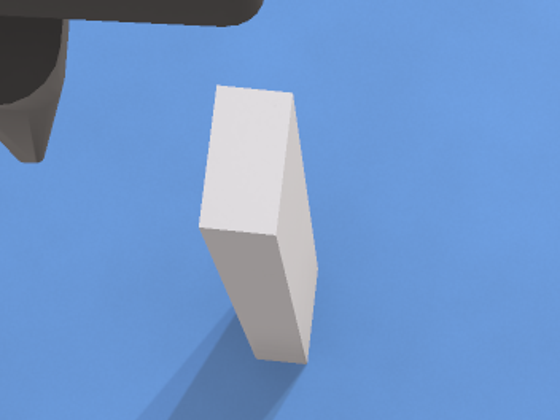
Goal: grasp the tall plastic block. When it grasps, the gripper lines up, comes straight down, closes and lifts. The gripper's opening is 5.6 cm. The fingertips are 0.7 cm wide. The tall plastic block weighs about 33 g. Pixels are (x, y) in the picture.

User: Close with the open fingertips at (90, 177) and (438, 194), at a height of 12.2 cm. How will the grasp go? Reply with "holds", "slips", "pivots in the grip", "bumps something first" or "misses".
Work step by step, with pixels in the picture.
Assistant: Way in: clear.
The fingers overlap it by 0.5 cm from their tips.
Width at the pads: 1.1 cm
Once gripped, the pads press on it head-on.
Weight: about 33 g
Center of mass: (270, 252), 0.3 cm horizontally from the middle of where it's gripped
The pads can hold that.
Answer: holds
